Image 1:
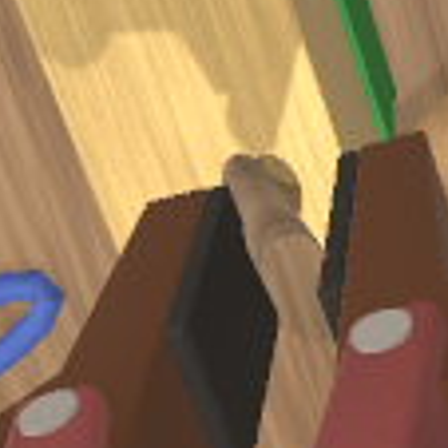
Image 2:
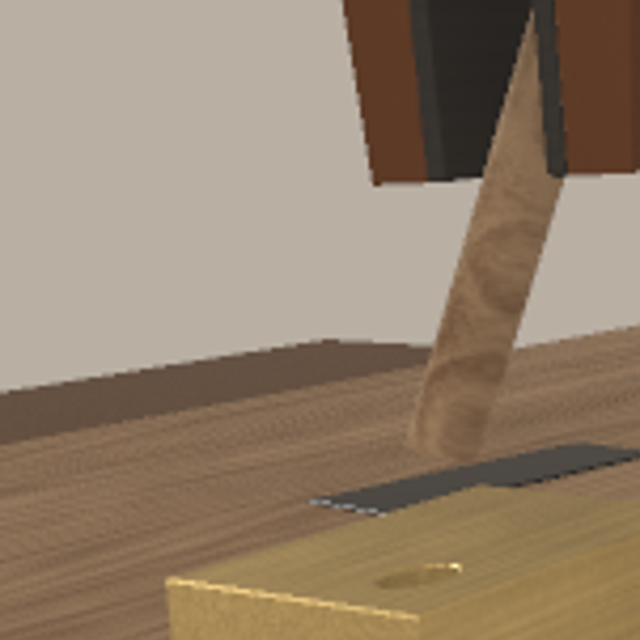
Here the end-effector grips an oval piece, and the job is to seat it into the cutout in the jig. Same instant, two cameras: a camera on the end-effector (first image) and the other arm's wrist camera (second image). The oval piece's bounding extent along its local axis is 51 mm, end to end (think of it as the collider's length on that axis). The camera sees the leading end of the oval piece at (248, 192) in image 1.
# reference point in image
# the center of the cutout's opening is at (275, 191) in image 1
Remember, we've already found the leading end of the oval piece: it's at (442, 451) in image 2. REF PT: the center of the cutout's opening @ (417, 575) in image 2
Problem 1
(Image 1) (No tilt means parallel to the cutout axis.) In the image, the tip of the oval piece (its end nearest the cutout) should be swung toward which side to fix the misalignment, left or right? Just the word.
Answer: right

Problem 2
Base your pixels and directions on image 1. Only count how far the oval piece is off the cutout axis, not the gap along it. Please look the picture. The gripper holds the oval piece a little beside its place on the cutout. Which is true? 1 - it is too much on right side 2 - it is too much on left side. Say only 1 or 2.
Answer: 2

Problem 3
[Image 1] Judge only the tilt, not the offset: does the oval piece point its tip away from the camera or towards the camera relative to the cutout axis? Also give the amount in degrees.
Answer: Away, 18°

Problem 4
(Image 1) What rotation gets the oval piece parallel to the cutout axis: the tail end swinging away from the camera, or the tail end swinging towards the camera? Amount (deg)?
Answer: Away, 18°

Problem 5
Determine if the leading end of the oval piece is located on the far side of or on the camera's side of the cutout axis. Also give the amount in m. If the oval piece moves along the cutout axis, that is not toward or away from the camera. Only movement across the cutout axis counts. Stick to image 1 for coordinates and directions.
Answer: Camera's side, 0.005 m

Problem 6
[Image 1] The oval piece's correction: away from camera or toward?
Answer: Away from the camera.
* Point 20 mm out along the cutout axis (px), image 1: (259, 267)
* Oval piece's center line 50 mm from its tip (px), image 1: (304, 286)
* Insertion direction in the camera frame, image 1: [-0.01, -0.33, 0.95]
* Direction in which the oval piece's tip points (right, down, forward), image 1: [-0.21, -0.05, 0.98]
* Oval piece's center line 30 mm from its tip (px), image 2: (533, 148)
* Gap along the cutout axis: 0.011 m
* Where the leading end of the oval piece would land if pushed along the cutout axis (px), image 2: (449, 562)
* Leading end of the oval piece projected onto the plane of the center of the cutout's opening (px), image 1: (257, 153)
